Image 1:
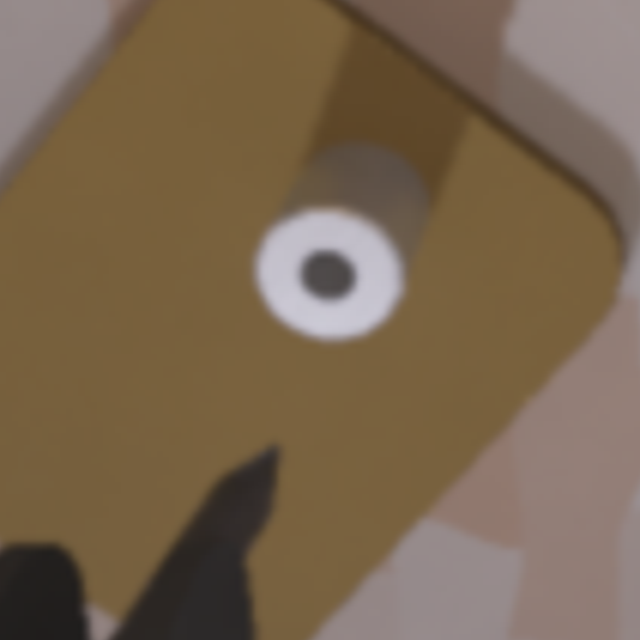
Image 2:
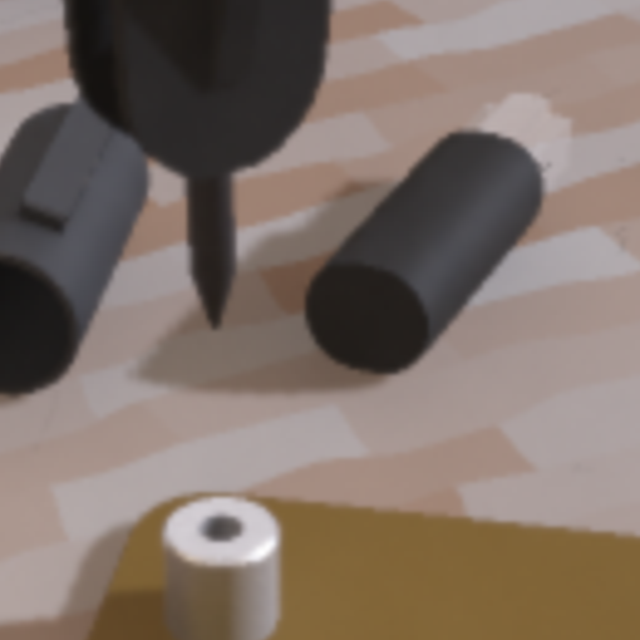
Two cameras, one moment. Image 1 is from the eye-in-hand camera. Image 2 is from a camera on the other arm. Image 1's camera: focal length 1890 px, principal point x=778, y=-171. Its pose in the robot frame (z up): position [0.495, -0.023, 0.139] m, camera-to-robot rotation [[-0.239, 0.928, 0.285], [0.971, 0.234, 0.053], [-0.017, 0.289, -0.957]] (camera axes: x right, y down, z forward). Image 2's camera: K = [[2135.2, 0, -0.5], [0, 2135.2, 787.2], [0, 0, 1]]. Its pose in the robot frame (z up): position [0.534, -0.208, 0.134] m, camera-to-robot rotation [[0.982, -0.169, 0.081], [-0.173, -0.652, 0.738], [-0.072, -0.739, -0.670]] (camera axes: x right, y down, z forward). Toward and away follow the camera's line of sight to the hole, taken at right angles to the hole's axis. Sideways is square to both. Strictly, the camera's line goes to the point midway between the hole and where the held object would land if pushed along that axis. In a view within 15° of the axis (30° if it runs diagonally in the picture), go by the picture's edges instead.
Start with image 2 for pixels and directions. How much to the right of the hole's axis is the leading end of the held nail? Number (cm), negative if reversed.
-0.04
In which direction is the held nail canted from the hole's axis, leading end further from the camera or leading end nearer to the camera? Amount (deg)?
6° further
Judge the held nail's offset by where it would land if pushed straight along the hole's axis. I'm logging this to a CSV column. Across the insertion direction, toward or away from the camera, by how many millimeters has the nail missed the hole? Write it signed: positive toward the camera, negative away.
-1.8
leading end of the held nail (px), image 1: x=276, y=447
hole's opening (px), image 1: x=328, y=275
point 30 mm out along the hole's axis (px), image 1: x=208, y=528
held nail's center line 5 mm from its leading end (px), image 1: x=249, y=490
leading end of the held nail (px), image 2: x=215, y=328
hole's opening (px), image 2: x=220, y=528
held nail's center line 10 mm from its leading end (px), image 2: x=211, y=235
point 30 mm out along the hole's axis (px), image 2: x=219, y=250
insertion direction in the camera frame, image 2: [0.07, 0.74, 0.67]
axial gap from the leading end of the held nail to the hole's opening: 2.11 cm
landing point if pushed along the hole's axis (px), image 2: x=216, y=517
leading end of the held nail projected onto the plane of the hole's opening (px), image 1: x=351, y=280
